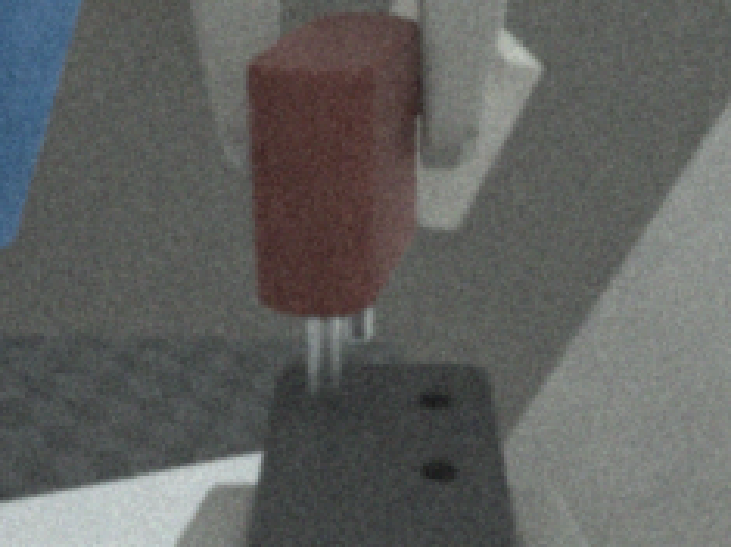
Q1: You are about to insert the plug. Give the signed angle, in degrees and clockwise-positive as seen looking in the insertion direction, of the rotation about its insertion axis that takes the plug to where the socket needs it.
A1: -12.8°
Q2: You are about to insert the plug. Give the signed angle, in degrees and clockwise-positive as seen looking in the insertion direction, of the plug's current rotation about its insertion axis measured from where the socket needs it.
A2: +12.8°
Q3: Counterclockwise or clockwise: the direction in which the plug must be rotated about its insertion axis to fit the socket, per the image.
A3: counterclockwise
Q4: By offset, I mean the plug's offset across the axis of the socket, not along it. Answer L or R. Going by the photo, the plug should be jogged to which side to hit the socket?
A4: R
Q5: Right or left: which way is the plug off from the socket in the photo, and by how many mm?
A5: Left, 13 mm
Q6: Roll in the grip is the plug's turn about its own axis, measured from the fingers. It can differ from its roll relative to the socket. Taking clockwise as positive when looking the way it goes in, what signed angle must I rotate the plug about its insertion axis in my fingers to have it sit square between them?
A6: -15.0°
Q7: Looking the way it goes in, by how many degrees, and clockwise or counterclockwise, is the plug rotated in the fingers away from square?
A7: It's rotated 15.0° clockwise away from square.
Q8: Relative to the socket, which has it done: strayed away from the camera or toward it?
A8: away
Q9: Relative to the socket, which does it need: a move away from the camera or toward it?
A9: toward
